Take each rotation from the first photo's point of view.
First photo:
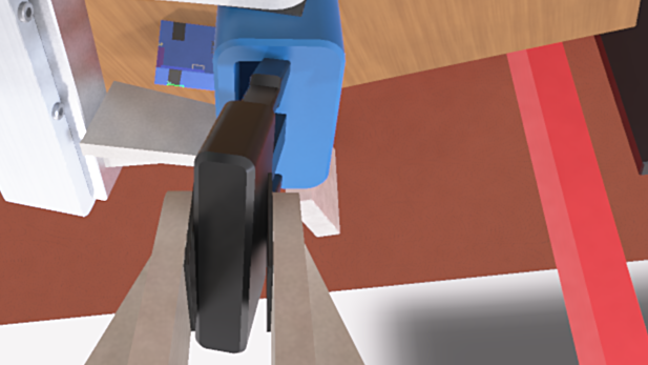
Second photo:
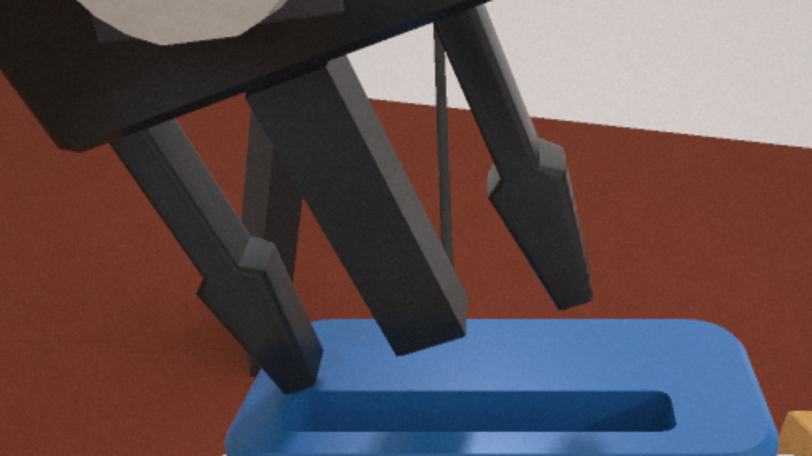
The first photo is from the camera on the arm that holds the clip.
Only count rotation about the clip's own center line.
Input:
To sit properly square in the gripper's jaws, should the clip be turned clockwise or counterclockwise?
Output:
counterclockwise
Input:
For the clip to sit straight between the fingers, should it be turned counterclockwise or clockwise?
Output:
counterclockwise
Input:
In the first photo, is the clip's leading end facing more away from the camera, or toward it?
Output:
away
